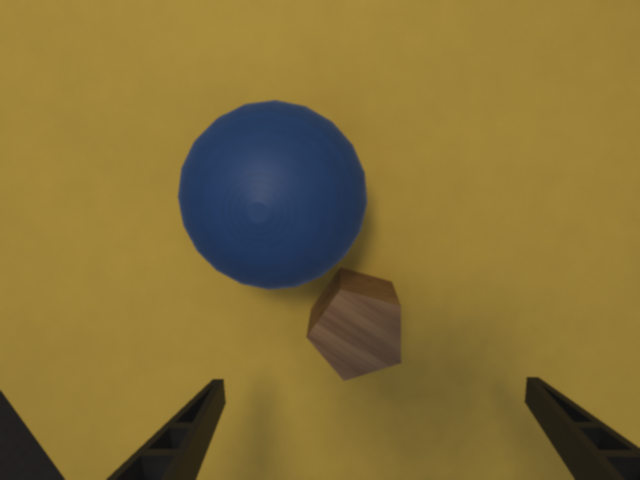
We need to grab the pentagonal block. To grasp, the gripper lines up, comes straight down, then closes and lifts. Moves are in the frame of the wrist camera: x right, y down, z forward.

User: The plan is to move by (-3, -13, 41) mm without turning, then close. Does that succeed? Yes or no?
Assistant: Yes

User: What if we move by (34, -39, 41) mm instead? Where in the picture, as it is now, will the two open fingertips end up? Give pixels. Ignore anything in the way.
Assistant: (320, 272) and (559, 267)

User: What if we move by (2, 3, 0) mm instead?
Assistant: (231, 398) and (532, 397)

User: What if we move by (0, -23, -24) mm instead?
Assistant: (207, 341) and (565, 337)

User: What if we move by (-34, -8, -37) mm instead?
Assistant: (67, 410) and (461, 409)
